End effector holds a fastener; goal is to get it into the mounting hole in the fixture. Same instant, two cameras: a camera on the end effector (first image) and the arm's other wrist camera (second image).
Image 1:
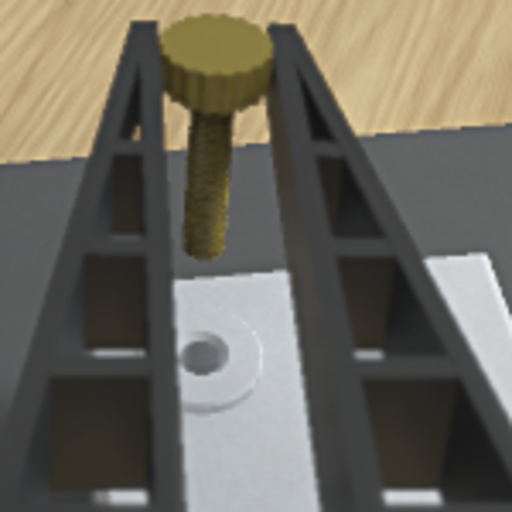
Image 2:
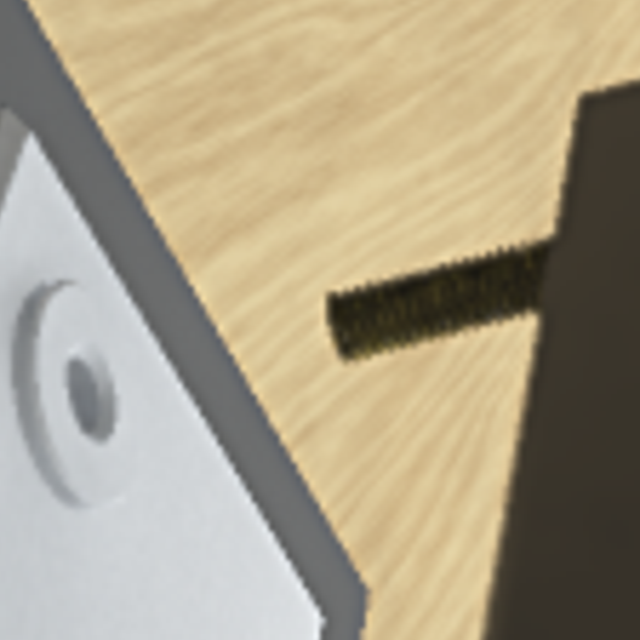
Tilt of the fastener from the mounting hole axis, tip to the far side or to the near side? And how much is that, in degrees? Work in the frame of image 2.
near side, 7 degrees
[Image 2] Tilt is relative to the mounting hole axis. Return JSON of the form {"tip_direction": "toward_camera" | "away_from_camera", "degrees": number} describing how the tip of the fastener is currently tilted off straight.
{"tip_direction": "toward_camera", "degrees": 7}
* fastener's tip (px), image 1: [203, 248]
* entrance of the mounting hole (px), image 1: [200, 353]
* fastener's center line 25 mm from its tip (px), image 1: [215, 65]
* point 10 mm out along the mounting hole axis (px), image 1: [202, 298]
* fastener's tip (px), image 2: [336, 329]
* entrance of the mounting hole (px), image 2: [92, 392]
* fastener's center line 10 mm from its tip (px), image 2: [484, 290]
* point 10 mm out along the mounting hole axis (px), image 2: [230, 362]
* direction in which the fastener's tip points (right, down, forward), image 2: [-0.96, 0.26, 0.12]
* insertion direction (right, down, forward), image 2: [-0.95, 0.22, 0.24]
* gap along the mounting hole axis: 17 mm
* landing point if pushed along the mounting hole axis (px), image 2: [96, 381]
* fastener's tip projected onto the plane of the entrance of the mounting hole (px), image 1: [199, 345]
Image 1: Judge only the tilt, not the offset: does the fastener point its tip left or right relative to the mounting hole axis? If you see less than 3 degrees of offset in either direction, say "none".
none
